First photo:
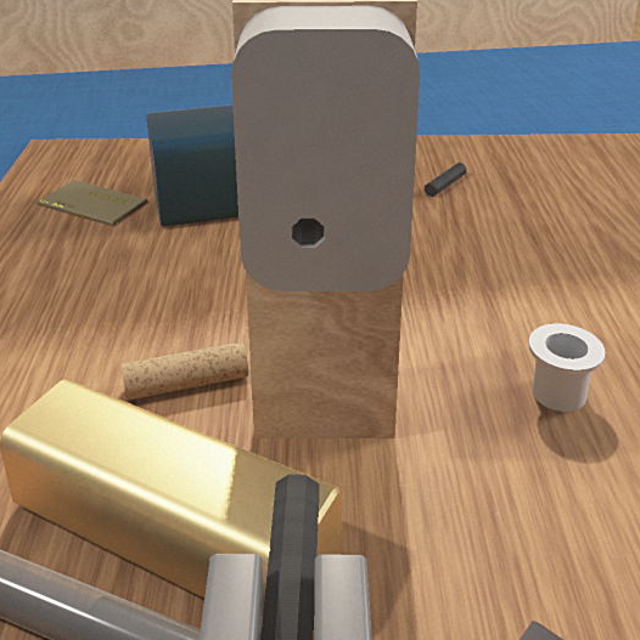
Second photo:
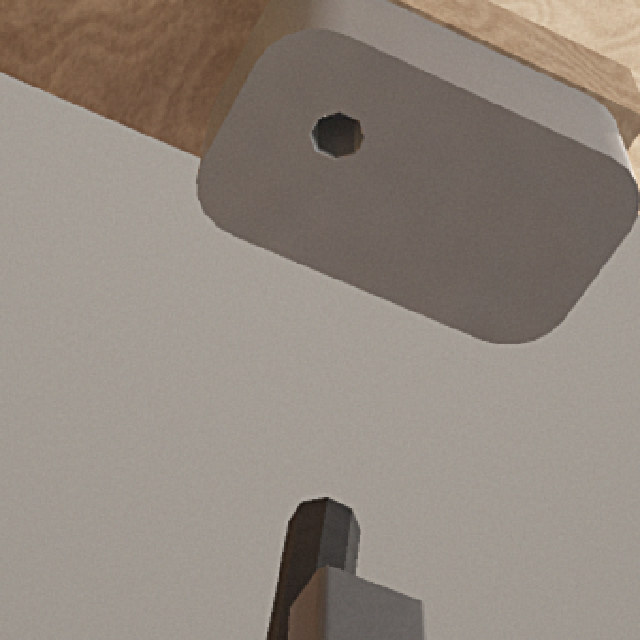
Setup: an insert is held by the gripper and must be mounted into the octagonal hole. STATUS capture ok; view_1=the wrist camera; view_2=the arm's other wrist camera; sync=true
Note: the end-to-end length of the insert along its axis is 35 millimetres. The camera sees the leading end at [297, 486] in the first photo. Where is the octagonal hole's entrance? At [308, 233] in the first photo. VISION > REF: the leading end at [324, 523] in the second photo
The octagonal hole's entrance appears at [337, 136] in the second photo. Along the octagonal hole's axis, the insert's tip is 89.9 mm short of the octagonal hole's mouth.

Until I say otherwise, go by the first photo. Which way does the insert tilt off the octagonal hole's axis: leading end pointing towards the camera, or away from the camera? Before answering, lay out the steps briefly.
Leading end at [297, 486]
20 mm back along its center line: [290, 594]
If it were straight, that would be at [295, 585]
The difference has a component of 9.7 px away from the camera
At about 4.18 px/mm, that's 9.7 / 4.18 = 2.3 mm
Its back end leans asin(2.3 / 20) = 7° that way, so its leading end points towards the camera
Final answer: Towards
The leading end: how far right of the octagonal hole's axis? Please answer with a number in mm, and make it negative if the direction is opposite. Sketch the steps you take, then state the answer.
Leading end at [297, 486], octagonal hole at [308, 233]
Gap along the axis ≈ 89.9 mm
Pushed straight in, it lands at [303, 234]
Its miss has a component of 4.3 px left
Scale that way ≈ 3.57 px/mm
Offset = 4.3 / 3.57 = 1.2 mm
Final answer: -1.2
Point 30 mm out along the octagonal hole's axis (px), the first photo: [307, 294]
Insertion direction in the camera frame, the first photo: [0.01, -0.44, 0.90]
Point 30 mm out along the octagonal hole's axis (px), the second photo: [334, 233]
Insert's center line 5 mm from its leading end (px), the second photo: [320, 554]
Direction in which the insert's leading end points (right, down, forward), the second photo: [0.10, -0.36, 0.93]
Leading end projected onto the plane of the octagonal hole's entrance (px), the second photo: [337, 129]
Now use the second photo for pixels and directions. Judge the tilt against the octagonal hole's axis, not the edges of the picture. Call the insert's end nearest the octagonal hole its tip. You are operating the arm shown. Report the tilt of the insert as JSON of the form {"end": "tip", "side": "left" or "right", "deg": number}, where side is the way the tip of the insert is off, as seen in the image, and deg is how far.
{"end": "tip", "side": "right", "deg": 5}
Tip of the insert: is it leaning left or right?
Right.
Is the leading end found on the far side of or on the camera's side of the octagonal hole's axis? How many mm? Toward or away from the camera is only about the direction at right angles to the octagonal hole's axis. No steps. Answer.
1.4 mm to the camera's side
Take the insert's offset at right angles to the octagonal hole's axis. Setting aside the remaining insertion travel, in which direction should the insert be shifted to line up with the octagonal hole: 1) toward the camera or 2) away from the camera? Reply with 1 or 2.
2
